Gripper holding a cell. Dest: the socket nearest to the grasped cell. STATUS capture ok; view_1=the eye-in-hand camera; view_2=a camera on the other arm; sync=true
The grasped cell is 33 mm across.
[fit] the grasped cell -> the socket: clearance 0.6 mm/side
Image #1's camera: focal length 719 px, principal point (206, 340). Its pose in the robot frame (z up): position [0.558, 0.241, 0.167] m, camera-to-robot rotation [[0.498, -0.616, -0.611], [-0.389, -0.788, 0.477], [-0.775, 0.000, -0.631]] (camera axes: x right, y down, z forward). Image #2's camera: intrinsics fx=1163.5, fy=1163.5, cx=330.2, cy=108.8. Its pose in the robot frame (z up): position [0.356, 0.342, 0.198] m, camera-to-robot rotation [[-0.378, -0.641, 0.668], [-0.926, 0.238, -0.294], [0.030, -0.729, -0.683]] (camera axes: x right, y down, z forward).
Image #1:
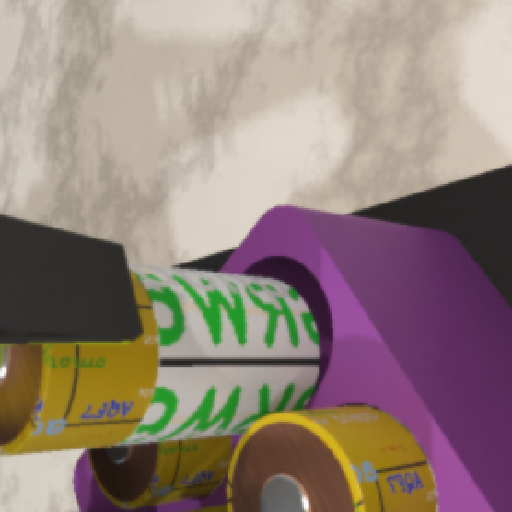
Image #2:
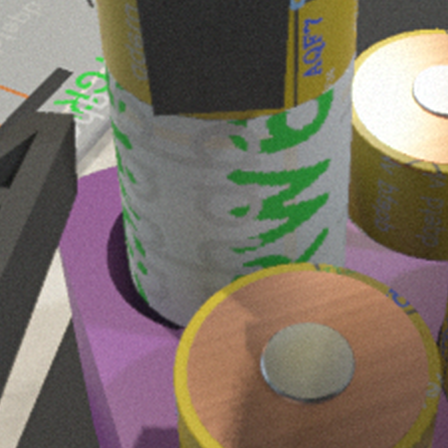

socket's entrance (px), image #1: (272, 334)
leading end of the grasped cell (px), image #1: (261, 354)
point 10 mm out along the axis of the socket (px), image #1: (237, 334)
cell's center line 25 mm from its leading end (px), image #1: (171, 353)
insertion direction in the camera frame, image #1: [0.78, 0.00, 0.63]
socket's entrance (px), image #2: (216, 244)
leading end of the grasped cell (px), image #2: (238, 252)
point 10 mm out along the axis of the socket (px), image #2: (214, 201)
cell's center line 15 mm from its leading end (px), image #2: (235, 181)
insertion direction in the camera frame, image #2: [-0.03, 0.73, 0.68]
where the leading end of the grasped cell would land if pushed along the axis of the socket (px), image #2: (238, 259)
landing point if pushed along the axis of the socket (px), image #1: (266, 354)
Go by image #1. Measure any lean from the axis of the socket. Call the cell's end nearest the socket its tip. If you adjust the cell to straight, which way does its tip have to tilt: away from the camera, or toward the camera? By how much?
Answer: Toward the camera, 3 degrees
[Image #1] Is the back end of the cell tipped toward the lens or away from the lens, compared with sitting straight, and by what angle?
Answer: Toward the lens, 3°
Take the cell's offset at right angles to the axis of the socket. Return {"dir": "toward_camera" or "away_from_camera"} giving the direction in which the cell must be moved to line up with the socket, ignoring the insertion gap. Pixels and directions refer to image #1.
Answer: {"dir": "toward_camera"}
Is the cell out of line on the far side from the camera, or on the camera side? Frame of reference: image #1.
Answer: On the far side from the camera, 1.8 mm.
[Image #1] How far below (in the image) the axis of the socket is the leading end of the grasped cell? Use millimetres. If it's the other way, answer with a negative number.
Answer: 4.2
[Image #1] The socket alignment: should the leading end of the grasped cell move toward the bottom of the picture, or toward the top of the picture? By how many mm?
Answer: 4.2 mm up
